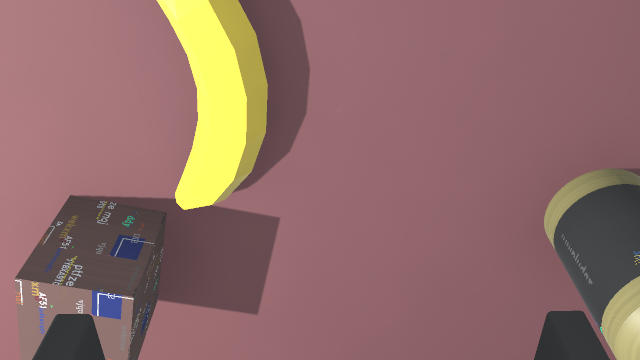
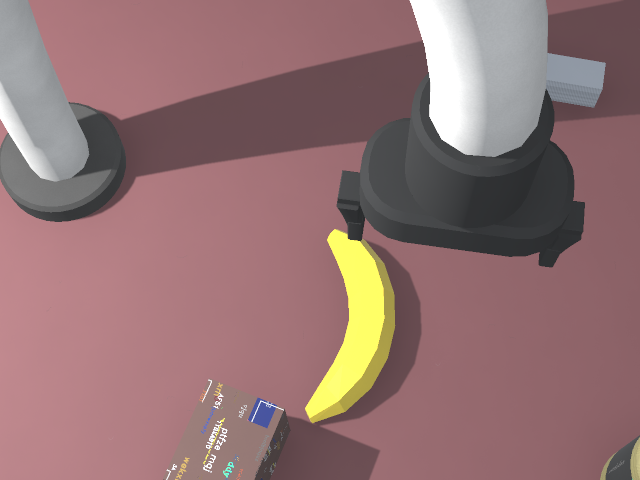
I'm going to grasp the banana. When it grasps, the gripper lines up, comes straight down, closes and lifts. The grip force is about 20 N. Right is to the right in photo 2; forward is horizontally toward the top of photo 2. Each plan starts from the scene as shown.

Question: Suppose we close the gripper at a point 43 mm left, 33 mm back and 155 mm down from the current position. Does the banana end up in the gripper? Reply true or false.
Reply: true

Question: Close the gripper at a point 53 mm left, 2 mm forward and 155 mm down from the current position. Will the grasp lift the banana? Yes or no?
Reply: Yes

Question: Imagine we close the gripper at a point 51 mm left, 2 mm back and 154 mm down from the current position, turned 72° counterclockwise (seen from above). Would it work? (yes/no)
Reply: no

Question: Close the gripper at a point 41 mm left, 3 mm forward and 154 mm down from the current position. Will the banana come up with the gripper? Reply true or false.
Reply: true

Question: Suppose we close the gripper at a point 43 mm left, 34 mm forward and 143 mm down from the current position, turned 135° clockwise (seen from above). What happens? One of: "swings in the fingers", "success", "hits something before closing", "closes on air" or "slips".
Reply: slips

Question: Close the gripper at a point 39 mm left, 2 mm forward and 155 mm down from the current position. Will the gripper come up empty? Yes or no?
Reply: No
